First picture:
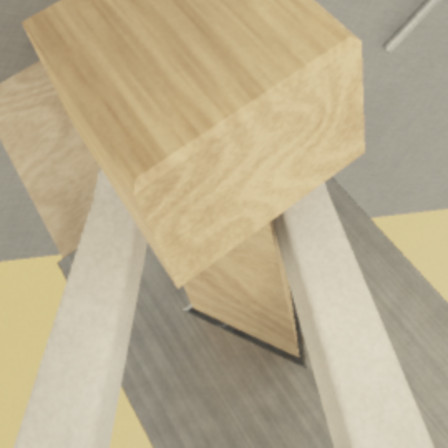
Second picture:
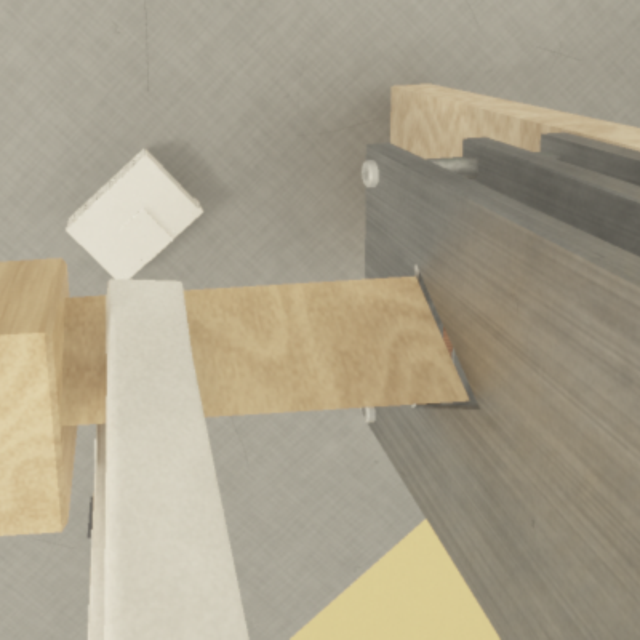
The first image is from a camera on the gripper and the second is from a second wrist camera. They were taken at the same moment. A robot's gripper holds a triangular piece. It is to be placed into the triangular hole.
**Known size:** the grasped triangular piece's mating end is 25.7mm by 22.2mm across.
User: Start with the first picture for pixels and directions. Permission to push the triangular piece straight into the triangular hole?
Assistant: Yes. It's lined up and straight, so slide it straight in.
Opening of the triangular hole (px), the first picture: [258, 300]
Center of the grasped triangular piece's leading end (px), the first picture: [258, 299]
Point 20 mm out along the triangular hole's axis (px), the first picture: [247, 262]
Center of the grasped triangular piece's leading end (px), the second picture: [430, 358]
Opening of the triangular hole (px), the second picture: [433, 358]
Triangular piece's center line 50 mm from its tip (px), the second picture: [153, 375]
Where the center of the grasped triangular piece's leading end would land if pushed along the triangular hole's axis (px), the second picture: [433, 357]
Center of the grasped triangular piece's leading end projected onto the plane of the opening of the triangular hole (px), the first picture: [258, 300]
